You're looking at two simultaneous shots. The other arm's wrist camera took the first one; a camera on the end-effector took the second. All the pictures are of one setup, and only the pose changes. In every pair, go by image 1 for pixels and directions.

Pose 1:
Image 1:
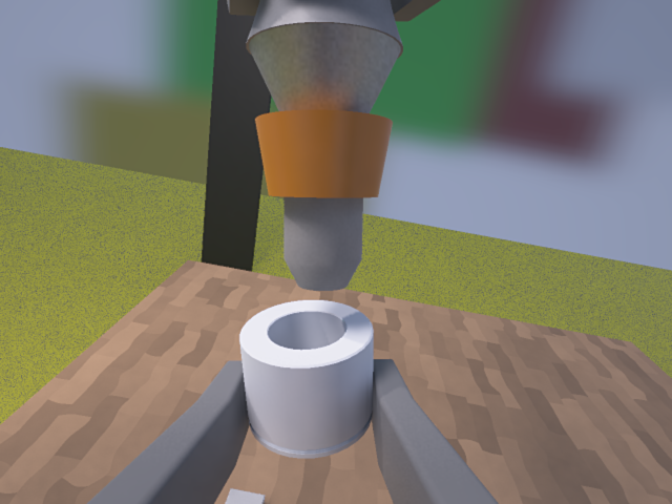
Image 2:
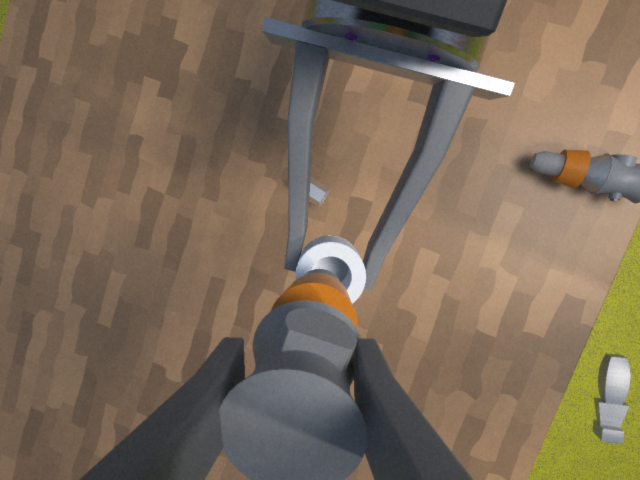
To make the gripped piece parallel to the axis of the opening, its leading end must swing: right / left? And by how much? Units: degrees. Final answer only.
3° right
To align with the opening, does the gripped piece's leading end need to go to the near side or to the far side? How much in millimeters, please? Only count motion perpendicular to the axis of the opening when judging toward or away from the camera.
0.9 mm to the near side
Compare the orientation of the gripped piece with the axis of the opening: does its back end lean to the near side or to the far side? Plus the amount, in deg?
10° to the far side

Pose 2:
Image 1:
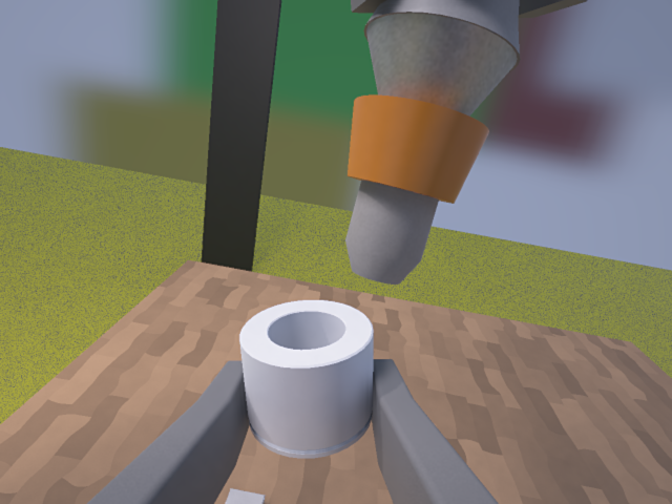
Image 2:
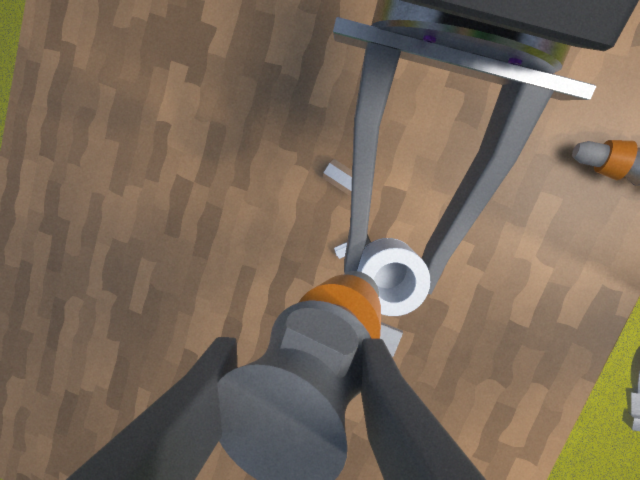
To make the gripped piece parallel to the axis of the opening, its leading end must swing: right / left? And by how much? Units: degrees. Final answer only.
16° right
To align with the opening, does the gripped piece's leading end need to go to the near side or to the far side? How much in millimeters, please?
1.7 mm to the near side
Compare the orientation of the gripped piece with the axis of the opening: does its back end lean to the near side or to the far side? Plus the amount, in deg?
10° to the far side

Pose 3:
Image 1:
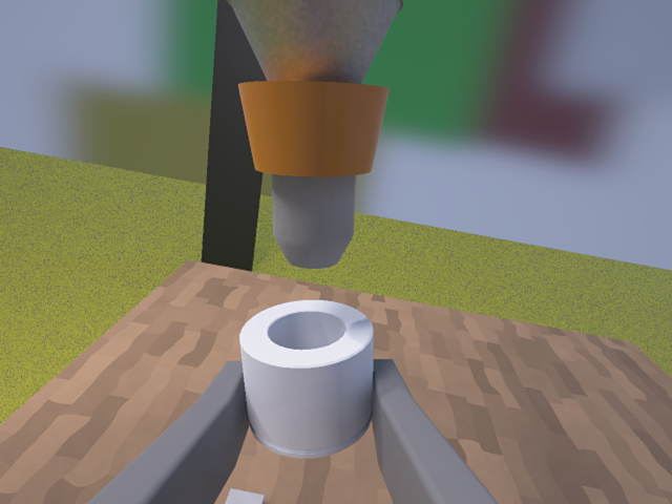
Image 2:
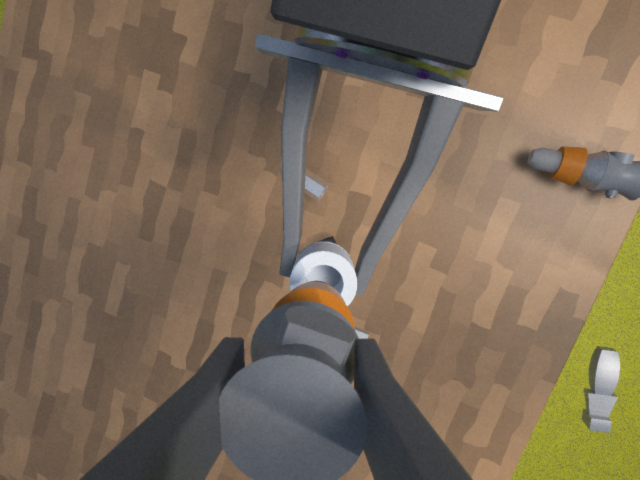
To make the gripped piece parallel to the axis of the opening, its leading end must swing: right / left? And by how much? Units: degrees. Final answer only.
3° right
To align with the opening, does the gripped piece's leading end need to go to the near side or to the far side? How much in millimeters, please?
0.4 mm to the near side
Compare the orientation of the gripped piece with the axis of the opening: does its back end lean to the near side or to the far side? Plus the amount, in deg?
1° to the far side

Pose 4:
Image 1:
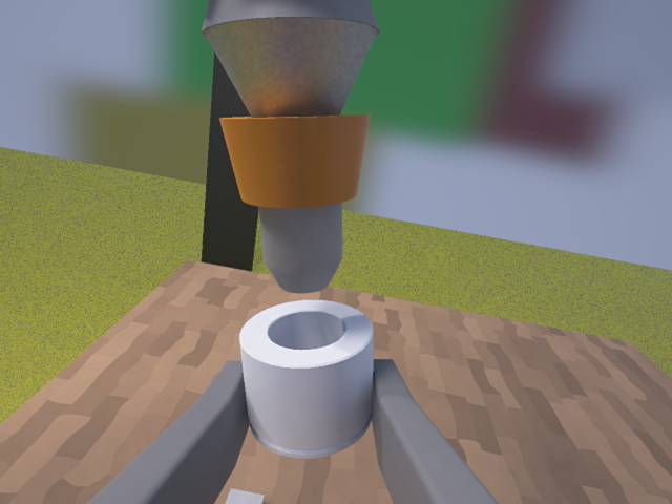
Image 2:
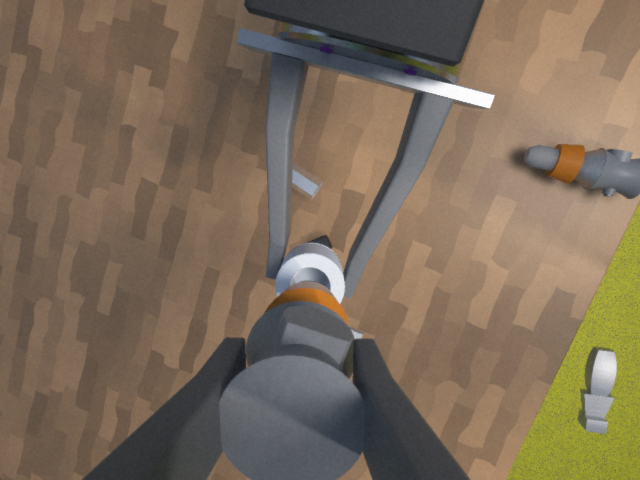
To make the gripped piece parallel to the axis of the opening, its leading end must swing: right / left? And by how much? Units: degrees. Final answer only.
0°
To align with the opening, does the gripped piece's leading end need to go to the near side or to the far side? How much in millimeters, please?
0.0 mm
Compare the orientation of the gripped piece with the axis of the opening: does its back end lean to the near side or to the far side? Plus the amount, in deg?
0°

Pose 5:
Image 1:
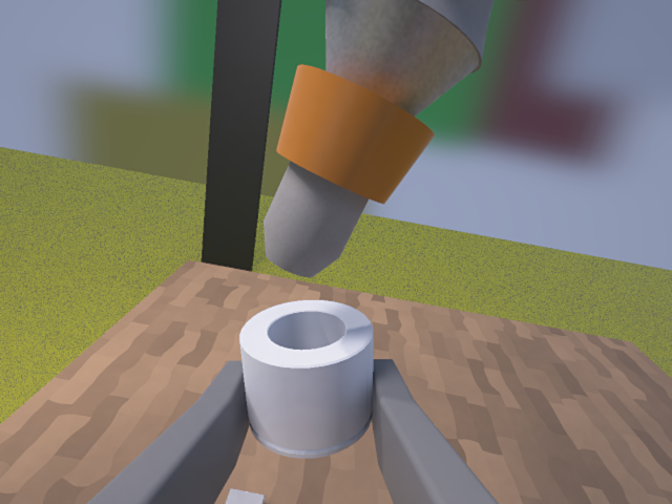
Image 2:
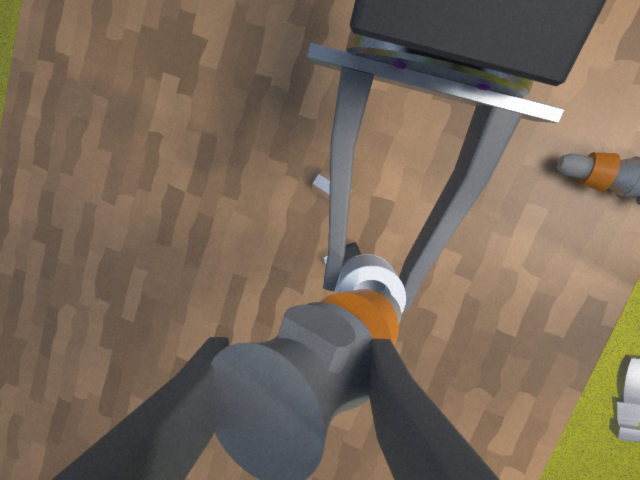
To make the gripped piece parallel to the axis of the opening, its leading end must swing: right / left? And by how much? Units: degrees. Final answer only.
27° right
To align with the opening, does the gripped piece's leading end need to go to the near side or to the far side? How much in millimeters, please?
3.8 mm to the far side
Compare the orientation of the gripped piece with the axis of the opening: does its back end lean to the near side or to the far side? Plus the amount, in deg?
2° to the far side
